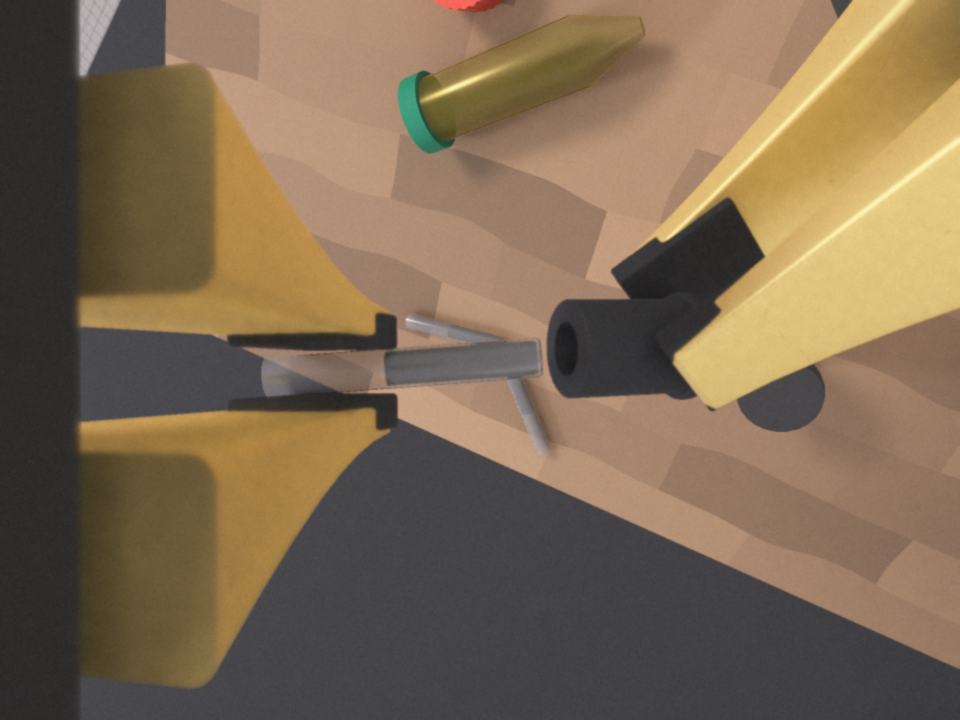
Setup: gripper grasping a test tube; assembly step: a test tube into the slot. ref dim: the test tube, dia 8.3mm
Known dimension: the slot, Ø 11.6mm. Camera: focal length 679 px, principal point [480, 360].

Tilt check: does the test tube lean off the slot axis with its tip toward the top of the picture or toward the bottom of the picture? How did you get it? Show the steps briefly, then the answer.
Tip at [540, 357]
50 mm back along its center line: [298, 375]
If it were straight, that would be at [288, 364]
The difference has a component of 12.3 px toward the bottom of the picture
At about 5.14 px/mm, that's 12.3 / 5.14 = 2.4 mm
Its tail end leans asin(2.4 / 50) = 3° that way, so its tip points toward the top of the picture
Answer: Up
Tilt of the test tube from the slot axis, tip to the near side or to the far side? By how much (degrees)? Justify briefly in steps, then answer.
If it were straight, the test tube would be seen about 67° from end-on
It's seen about 85° from end-on
Its tail end leans 85 - 67 = 18° to the far side, so its tip points to the near side
Answer: Near side, 18°
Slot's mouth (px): [565, 348]
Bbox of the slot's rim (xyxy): [554, 321, 578, 376]
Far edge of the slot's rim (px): [554, 349]
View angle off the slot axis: 65°
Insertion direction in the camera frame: [0.95, -0.03, 0.31]
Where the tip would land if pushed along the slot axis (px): [569, 356]
